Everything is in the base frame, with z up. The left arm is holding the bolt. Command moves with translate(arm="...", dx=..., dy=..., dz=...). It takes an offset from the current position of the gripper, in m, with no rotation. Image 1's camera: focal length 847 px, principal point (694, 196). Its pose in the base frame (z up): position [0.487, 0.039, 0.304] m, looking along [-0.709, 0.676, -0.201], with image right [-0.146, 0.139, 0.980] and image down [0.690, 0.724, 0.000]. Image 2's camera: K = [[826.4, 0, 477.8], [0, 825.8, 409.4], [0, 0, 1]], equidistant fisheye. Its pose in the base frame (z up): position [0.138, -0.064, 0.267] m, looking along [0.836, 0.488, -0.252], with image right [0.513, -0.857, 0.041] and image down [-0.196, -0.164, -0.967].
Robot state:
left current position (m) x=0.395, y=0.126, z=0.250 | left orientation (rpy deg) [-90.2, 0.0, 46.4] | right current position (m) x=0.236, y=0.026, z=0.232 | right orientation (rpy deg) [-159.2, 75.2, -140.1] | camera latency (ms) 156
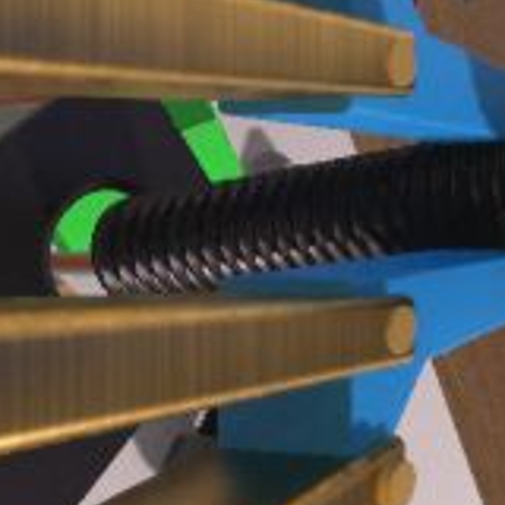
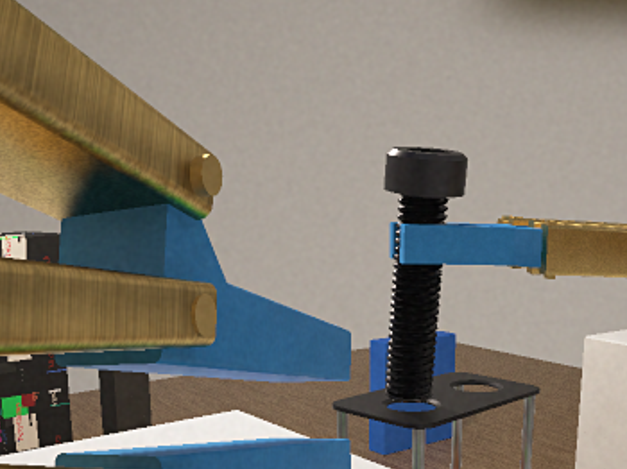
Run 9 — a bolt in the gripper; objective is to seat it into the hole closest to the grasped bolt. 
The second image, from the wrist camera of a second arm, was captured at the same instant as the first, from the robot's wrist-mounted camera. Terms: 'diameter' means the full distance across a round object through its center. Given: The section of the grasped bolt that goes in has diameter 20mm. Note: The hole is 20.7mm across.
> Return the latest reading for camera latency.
156 ms
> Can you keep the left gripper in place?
translate(arm="left", dx=0.000, dy=0.000, dz=0.000)
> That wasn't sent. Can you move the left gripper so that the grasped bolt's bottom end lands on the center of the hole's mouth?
translate(arm="left", dx=0.001, dy=-0.001, dz=-0.004)
